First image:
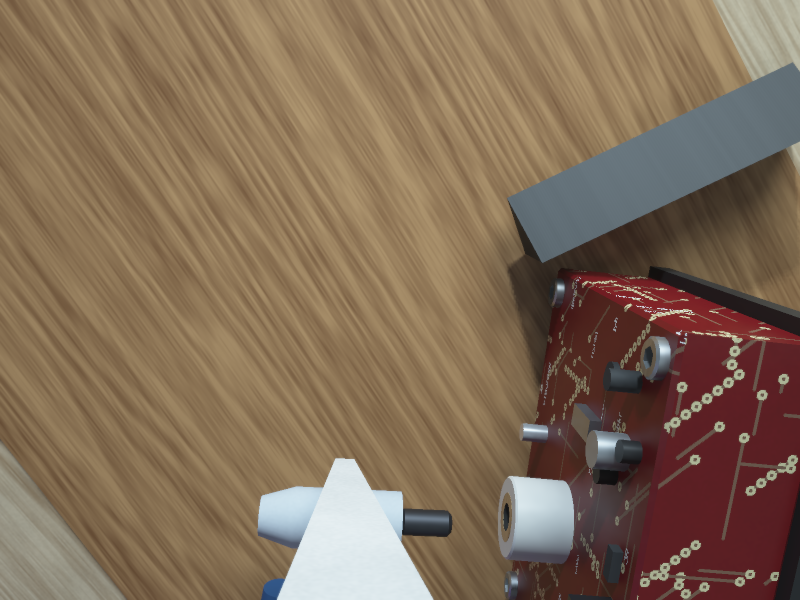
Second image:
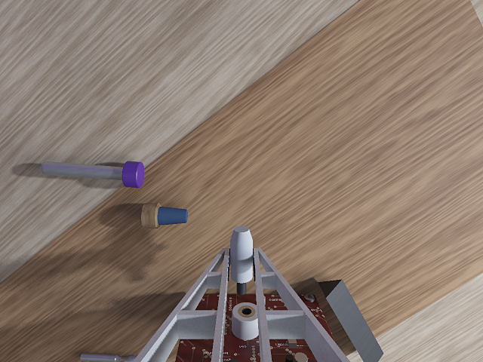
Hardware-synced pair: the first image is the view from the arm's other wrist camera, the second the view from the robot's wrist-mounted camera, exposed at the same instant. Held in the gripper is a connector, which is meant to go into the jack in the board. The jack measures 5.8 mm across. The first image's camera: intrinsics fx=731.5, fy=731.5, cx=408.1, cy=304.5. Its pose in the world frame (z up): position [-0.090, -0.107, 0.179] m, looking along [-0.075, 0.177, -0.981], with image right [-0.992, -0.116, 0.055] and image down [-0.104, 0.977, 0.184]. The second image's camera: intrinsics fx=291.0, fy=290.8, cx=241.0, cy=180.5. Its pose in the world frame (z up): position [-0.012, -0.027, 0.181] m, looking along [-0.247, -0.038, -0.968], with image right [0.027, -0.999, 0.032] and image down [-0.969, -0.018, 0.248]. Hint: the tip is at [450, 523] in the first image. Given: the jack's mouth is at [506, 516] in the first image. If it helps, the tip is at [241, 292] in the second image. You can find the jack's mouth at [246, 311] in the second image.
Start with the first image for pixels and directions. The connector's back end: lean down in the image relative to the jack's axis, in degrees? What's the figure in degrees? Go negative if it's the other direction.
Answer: 2
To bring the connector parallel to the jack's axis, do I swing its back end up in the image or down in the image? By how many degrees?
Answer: Up, 2 degrees
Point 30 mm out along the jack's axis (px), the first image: [365, 505]
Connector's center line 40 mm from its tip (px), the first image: [261, 515]
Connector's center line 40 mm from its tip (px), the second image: [241, 229]
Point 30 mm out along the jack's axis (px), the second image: [248, 265]
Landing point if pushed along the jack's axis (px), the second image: [240, 309]
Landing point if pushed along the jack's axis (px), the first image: [503, 528]
